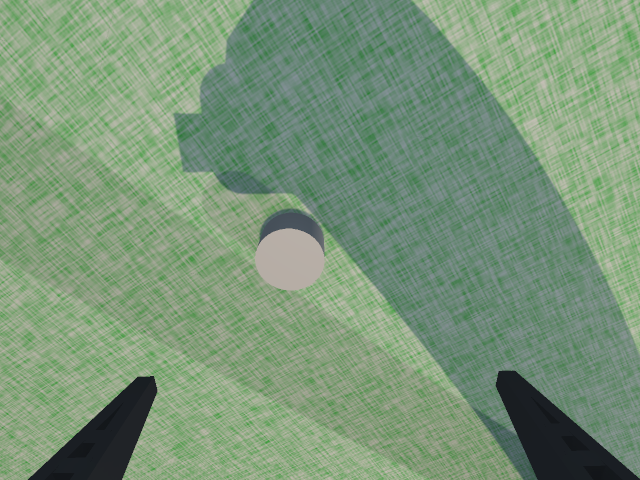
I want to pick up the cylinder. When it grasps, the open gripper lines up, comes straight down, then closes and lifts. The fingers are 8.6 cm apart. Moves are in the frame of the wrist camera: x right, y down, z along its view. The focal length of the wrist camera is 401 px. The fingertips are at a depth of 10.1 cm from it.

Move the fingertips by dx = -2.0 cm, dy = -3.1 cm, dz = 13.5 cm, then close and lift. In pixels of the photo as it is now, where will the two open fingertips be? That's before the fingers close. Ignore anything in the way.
(216, 249) and (362, 246)

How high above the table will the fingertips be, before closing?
1.4 cm

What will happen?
It's held firmly, and lifts cleanly.
